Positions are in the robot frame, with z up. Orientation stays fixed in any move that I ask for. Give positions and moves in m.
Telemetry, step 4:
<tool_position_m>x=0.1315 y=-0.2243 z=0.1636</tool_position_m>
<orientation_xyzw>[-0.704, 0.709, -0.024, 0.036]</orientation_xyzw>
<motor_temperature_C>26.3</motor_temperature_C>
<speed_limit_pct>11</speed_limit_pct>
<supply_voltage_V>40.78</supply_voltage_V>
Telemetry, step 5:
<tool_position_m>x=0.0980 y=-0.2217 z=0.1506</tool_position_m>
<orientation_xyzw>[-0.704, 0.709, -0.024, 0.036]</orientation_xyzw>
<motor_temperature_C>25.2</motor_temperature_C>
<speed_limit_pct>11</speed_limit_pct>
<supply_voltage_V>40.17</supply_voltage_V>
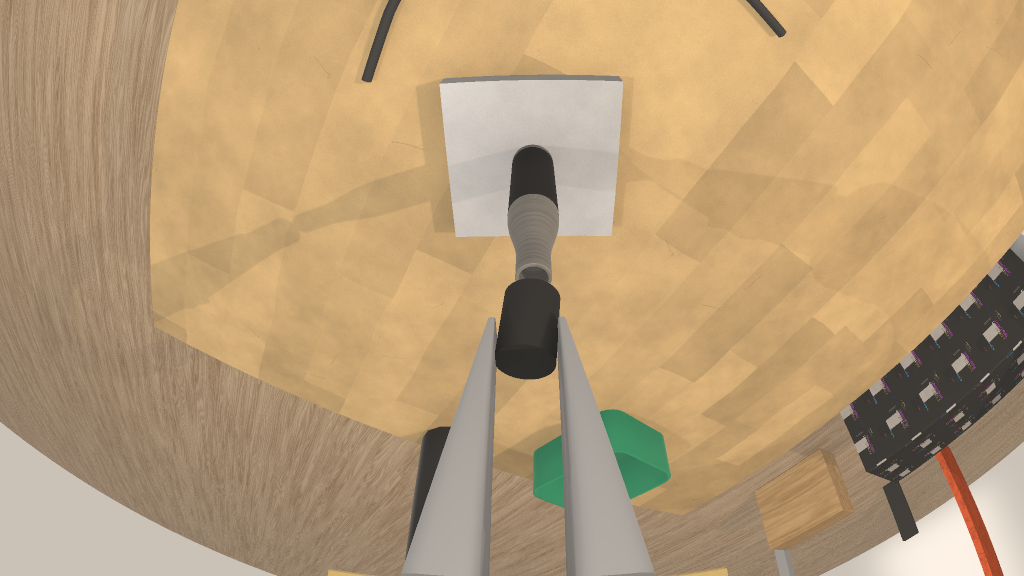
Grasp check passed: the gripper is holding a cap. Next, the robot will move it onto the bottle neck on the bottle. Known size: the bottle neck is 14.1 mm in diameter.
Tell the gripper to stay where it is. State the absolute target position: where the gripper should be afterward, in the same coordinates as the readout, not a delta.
x=0.0980 y=-0.2217 z=0.1506
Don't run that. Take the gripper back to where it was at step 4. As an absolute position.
x=0.1315 y=-0.2243 z=0.1636
